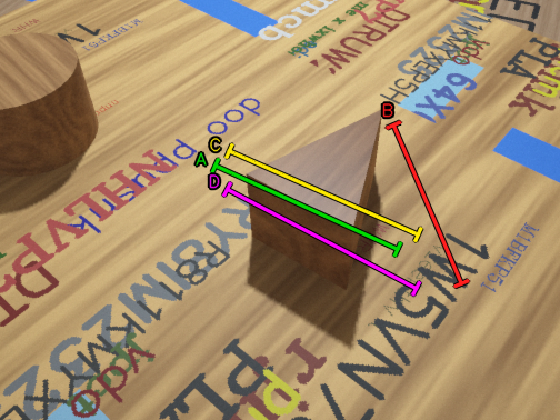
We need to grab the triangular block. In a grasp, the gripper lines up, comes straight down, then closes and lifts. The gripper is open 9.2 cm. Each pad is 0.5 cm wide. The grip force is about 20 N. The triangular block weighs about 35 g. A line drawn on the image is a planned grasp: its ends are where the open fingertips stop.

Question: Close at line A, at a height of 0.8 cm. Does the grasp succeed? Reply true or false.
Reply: true
